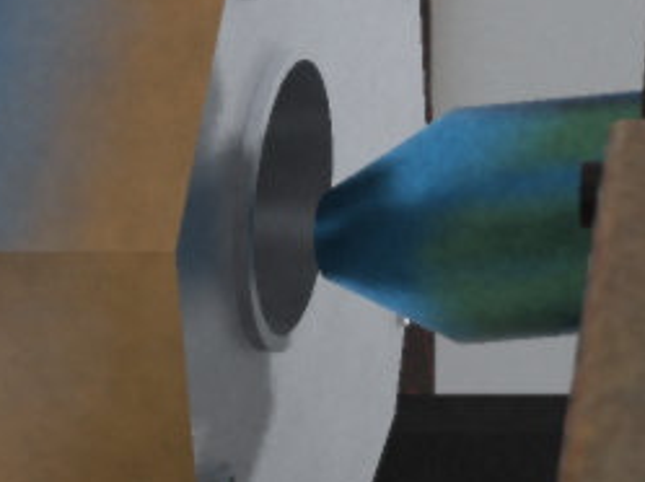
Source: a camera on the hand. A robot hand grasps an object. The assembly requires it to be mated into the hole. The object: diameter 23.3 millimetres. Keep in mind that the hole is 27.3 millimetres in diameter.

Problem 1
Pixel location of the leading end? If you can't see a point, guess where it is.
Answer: [328, 235]
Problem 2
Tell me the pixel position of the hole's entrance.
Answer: [296, 194]
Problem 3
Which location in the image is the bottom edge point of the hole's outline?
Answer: [284, 336]
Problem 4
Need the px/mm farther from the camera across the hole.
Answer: 2.7
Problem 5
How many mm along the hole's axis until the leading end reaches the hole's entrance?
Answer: 3 mm
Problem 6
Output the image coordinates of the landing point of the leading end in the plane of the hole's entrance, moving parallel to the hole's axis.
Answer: [298, 235]
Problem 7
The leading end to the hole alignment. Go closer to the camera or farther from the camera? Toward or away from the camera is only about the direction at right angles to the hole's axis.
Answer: closer
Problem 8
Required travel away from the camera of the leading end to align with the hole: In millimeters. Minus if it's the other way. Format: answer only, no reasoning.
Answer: -2
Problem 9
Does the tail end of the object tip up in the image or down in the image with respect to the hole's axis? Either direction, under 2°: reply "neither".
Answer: up
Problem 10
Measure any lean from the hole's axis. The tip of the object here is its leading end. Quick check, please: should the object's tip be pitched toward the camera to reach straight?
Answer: Yes
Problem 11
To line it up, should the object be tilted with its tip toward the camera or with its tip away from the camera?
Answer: Tilt it 4° with its tip toward the camera.
